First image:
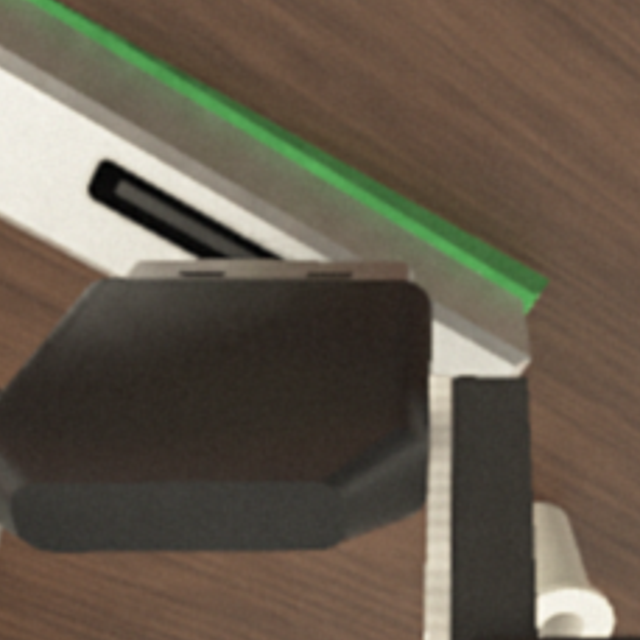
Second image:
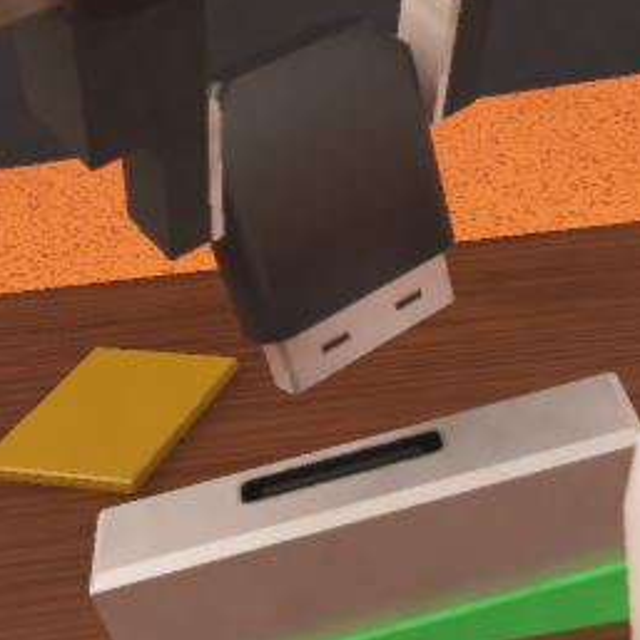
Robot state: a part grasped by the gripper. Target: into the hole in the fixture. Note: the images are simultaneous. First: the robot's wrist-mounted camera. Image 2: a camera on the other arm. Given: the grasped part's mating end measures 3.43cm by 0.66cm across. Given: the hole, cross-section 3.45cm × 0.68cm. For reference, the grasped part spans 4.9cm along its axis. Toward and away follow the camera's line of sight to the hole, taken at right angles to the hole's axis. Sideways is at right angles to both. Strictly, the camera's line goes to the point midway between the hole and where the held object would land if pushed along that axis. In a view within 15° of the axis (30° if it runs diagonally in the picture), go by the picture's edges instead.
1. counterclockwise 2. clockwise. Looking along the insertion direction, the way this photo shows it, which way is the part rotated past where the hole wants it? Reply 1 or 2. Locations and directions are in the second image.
1

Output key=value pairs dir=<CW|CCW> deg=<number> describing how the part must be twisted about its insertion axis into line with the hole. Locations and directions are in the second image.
dir=CW deg=32

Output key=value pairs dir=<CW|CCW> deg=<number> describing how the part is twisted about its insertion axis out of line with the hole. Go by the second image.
dir=CCW deg=32

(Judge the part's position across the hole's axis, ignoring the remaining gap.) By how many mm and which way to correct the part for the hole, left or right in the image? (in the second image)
10.4 mm left

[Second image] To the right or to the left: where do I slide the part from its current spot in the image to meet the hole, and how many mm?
To the left, 10.4 mm

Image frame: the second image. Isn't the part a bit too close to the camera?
No
